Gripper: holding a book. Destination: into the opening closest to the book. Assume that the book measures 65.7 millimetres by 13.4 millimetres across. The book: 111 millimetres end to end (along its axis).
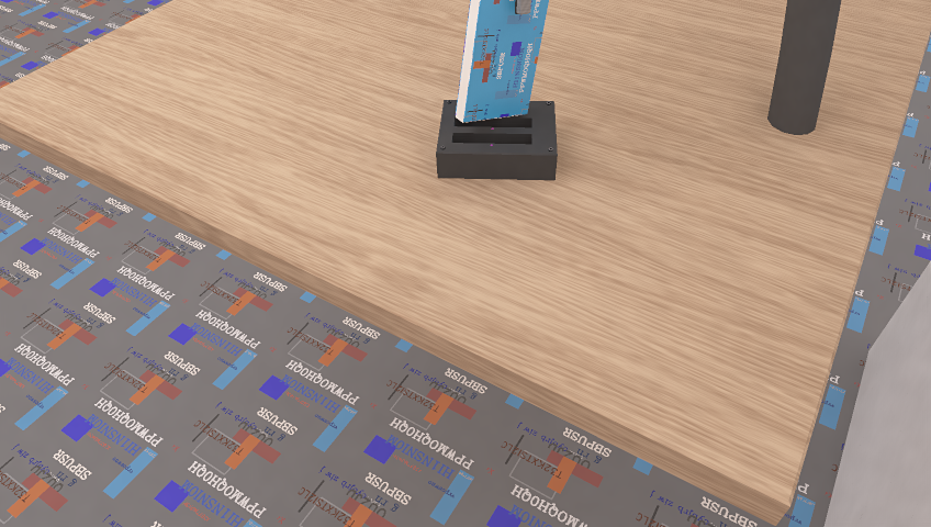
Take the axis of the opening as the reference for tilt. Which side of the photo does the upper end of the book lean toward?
The right.
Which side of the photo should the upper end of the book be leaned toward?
The left.
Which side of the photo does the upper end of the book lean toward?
The right.
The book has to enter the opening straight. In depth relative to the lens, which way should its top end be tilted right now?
Toward the lens
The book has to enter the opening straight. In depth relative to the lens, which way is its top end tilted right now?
Away from the lens
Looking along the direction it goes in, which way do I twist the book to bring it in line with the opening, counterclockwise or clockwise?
Twist it 36° clockwise.
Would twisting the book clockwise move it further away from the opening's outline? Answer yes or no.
No
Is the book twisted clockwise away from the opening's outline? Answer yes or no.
No
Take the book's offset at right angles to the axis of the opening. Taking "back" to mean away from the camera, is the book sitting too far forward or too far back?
too far forward
